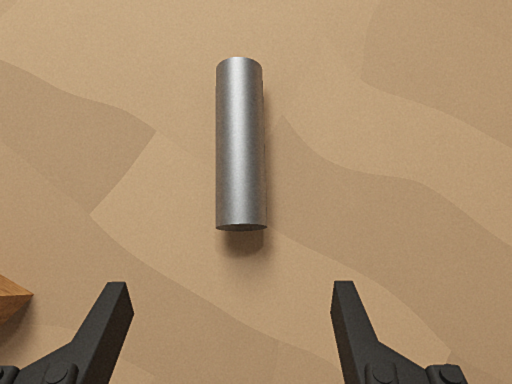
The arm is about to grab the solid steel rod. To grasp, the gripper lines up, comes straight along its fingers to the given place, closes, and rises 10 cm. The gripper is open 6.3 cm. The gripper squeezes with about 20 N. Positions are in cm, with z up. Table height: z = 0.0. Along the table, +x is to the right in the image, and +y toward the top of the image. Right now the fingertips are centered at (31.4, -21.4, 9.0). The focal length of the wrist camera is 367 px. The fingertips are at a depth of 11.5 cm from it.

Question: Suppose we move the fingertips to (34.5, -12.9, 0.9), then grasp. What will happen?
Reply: A finger hits the solid steel rod on the way in.

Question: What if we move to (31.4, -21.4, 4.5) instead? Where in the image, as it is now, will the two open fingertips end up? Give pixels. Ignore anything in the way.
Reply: (167, 294) and (312, 293)

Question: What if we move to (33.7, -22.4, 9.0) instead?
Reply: (201, 332) and (408, 331)
